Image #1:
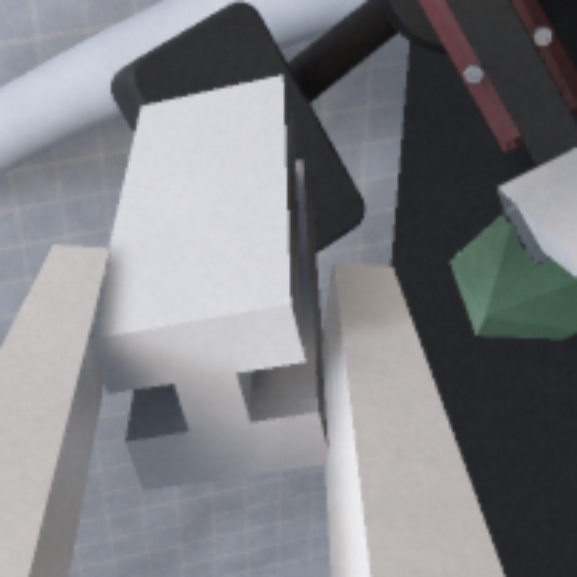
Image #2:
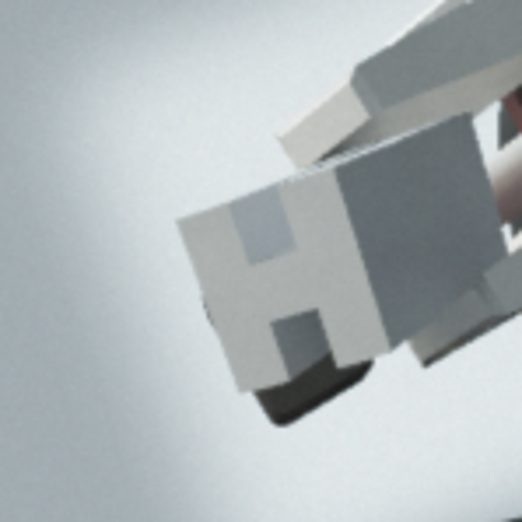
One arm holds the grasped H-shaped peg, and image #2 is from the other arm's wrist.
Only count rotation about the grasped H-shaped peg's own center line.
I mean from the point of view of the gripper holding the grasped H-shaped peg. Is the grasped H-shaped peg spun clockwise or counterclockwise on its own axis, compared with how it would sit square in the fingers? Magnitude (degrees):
counterclockwise, 17 degrees
